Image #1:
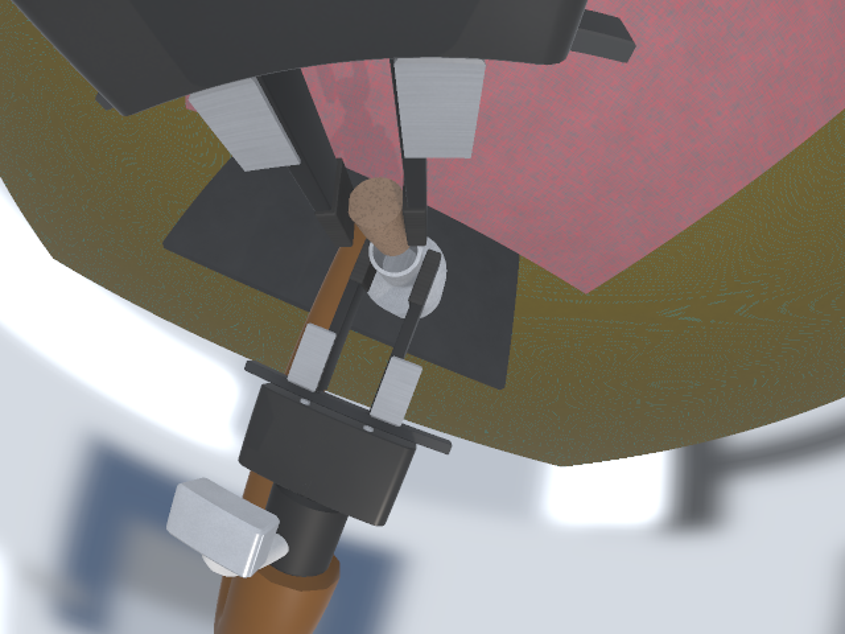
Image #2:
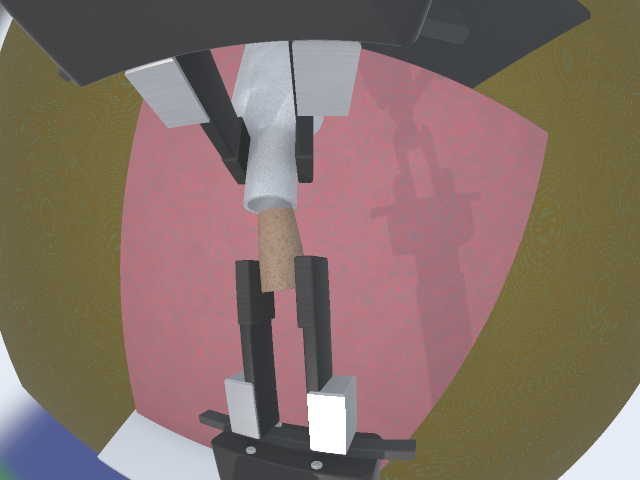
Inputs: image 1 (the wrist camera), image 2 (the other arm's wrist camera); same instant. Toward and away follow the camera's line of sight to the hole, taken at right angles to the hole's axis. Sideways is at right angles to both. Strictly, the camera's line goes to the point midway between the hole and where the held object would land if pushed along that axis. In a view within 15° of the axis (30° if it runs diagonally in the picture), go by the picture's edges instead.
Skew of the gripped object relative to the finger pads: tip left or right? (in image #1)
right

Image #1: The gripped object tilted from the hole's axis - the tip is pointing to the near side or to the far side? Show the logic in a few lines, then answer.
If it were straight, the gripped object would be seen about 16° from end-on
It's seen about 26° from end-on
Its tail end leans 26 - 16 = 10° to the far side, so its tip points to the near side
Answer: near side

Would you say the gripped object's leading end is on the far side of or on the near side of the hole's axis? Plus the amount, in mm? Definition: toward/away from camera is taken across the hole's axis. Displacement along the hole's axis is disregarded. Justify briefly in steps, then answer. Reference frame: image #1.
Image #1: tip at (393, 238), hole at (395, 250)
Image #2: tip at (276, 213), hole at (270, 206)
Let g be the gap along the axis, d the offset away from image #1's camera, and s the offset to the right in image #1
s ≈ 1.5 mm
In image #1 it looks 5.2 mm out along the axis: 0.25 g + 0.97 d - 0.02 s = 5.2
In image #2 it looks 3.1 mm out along the axis: 0.92 g + 0.23 d + 0.3 s = 3.1
Solving: g = 1.6 mm, d = 5.0 mm
Answer: far side, 5.0 mm

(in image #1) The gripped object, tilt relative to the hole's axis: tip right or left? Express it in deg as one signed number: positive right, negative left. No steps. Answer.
2
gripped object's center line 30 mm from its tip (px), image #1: (378, 209)
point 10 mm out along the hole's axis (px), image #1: (392, 245)
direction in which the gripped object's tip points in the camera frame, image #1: [0.14, 0.17, 0.98]
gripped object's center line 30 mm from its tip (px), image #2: (283, 276)
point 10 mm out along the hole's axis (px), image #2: (269, 226)
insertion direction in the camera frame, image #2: [-0.01, -0.97, 0.25]
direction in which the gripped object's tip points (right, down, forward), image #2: [-0.14, -0.98, 0.15]
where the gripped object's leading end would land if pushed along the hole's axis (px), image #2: (276, 210)
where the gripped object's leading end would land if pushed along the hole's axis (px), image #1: (394, 239)
